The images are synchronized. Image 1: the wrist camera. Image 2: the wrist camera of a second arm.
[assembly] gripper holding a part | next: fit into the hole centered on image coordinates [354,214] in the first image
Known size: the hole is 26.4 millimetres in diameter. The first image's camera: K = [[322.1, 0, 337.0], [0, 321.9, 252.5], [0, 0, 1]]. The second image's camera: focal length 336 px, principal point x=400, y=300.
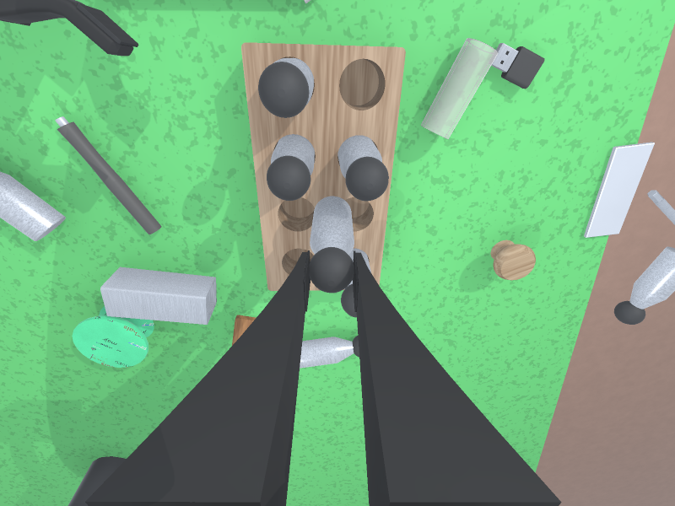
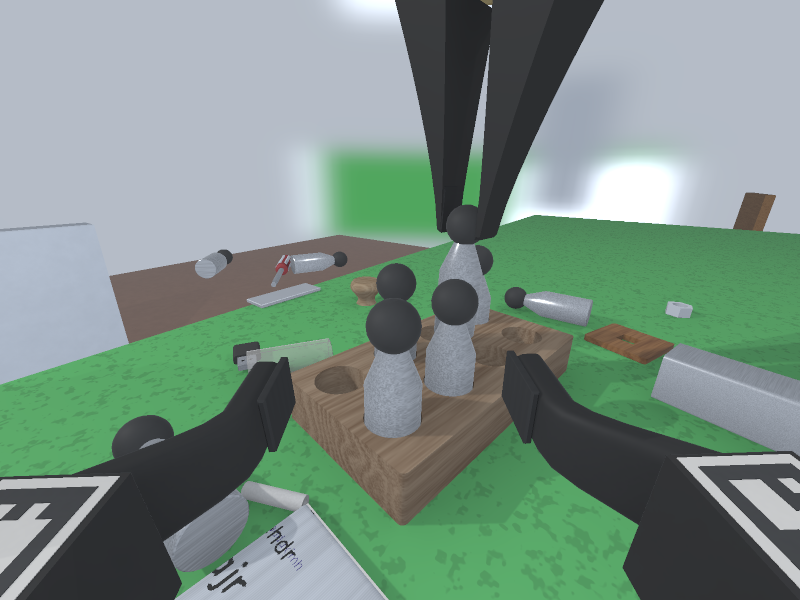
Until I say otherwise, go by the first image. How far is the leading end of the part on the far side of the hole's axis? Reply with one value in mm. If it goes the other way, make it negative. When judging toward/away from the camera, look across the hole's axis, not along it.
-7.3

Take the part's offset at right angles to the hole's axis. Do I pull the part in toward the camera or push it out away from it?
Push it out away from the camera, 7.3 mm.

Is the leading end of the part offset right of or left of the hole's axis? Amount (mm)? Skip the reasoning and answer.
15.0 mm left

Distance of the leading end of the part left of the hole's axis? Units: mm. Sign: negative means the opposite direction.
15.0

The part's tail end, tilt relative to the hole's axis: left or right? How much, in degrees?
2° left

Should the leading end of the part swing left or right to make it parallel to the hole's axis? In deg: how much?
2° left
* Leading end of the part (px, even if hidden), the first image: x=332, y=213
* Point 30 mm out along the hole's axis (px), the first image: x=359, y=234
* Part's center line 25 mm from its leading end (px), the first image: x=332, y=230
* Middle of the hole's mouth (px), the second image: x=437, y=333
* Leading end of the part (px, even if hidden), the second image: x=453, y=332
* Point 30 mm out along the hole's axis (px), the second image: x=440, y=291
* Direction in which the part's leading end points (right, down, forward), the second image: [-0.05, 0.93, 0.38]
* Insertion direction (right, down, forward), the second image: [-0.02, 0.94, 0.35]
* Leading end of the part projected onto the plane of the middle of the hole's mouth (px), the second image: x=452, y=343
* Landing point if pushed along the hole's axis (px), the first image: x=332, y=208

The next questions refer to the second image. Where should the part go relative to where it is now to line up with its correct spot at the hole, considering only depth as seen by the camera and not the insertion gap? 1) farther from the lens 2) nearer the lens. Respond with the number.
1

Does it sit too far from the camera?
No.
